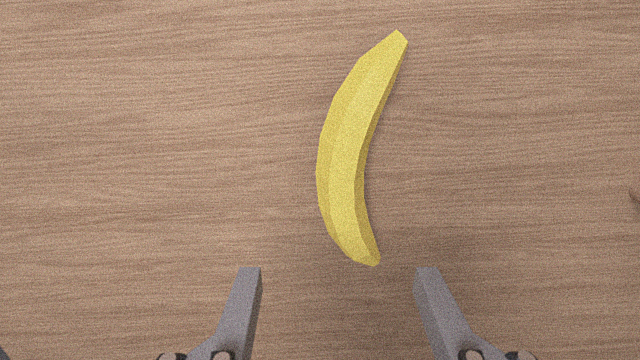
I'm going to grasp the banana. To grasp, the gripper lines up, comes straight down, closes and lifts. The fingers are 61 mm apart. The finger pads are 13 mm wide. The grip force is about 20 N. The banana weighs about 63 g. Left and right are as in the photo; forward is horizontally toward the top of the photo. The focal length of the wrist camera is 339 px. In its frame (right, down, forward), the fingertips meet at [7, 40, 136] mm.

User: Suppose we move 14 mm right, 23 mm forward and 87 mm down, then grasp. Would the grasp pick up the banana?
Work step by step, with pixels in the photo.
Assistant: Open fingertips: [302, 144] and [404, 144]
Their height above the table: 6 mm
Way in: clear.
The fingers overlap it by 19 mm from their tips.
Width at the pads: 31 mm
Once gripped, the pads press on it about 10° from head-on.
Weight: about 63 g
Center of mass: [351, 172], 19 mm horizontally from the middle of where it's gripped
The pads can hold that.
Answer: Yes

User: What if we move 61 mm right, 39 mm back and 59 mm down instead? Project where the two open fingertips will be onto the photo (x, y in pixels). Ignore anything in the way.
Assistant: [380, 255] and [479, 255]

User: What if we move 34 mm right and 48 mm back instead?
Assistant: [343, 355] and [472, 355]

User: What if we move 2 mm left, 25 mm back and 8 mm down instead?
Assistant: [264, 308] and [398, 308]

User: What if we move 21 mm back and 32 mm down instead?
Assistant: [273, 264] and [392, 264]

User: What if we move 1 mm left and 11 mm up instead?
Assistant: [255, 300] and [418, 300]

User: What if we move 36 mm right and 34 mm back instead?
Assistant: [347, 334] and [483, 334]
